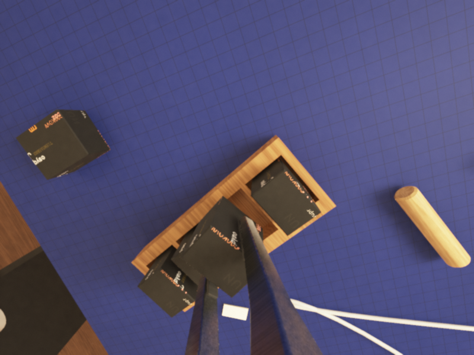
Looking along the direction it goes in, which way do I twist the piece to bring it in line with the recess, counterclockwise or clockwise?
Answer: Twist it 8° clockwise.
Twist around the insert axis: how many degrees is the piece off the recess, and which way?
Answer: 8°, counterclockwise
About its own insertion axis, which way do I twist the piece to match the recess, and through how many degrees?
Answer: Clockwise, through 8 degrees.
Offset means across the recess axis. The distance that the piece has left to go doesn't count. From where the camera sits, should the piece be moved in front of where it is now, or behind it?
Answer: behind
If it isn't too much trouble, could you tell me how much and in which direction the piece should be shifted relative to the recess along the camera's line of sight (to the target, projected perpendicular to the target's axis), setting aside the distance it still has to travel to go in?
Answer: 2.0 mm away from the camera
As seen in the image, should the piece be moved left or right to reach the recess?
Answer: Right
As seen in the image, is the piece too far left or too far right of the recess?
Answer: Too far left
